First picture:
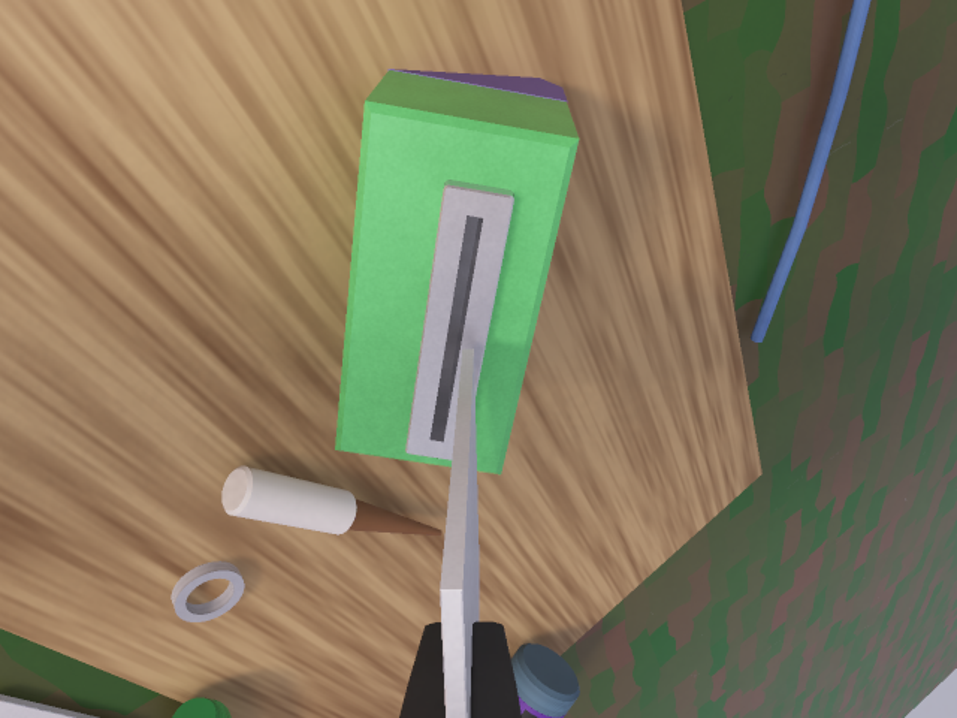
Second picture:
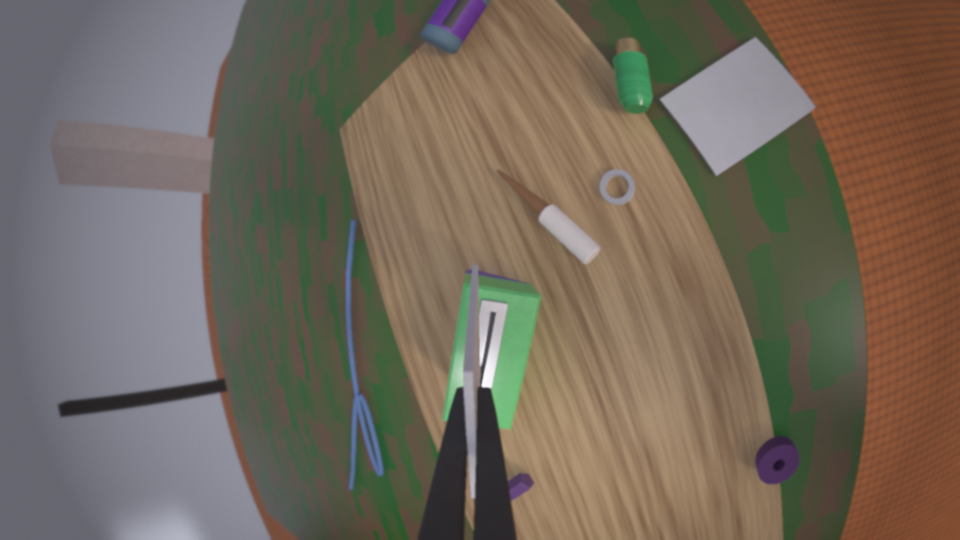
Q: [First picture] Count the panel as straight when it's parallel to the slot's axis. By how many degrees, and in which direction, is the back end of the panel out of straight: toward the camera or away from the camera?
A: 11°, toward the camera
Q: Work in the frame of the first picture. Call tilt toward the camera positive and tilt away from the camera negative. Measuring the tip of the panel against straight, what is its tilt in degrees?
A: -11°
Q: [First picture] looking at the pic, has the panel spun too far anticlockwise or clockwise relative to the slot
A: anticlockwise
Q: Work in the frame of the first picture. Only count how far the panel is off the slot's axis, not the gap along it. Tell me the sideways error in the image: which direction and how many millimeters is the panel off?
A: Right, 6 mm
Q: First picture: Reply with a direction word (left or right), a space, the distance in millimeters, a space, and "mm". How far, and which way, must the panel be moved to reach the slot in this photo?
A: left 6 mm
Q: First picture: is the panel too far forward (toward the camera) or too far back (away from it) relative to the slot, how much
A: too far back, 26 mm
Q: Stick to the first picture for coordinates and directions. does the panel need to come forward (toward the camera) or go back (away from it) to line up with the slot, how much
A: forward, 26 mm
